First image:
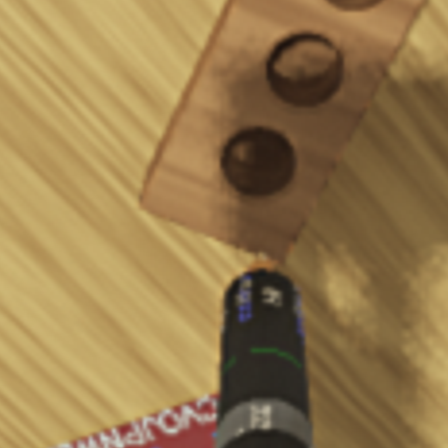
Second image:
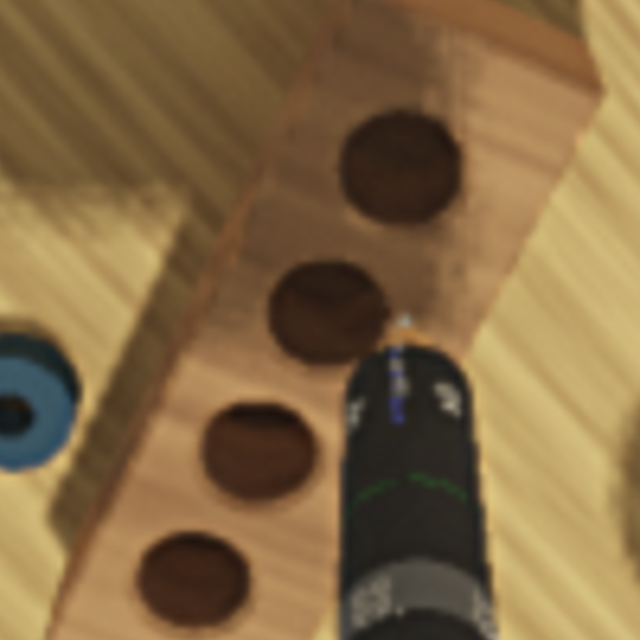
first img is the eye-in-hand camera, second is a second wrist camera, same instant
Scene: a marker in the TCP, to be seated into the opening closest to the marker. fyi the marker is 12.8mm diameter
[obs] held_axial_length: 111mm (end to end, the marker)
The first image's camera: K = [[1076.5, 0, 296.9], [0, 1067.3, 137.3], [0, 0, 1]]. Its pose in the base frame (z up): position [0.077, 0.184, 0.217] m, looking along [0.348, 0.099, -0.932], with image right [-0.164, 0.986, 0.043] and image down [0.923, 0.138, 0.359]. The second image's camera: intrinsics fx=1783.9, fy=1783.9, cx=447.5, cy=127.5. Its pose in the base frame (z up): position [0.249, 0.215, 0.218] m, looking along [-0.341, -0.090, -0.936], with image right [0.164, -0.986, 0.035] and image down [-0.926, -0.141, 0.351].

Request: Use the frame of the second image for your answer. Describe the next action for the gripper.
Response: It's lined up and straight, so push it straight in.
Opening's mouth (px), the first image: [258, 165]
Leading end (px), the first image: [261, 256]
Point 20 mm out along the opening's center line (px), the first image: [259, 203]
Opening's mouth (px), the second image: [401, 173]
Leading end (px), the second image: [405, 323]
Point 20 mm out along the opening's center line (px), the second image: [402, 236]
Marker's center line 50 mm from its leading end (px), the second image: [415, 607]
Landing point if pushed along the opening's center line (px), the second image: [401, 173]
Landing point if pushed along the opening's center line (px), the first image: [258, 165]
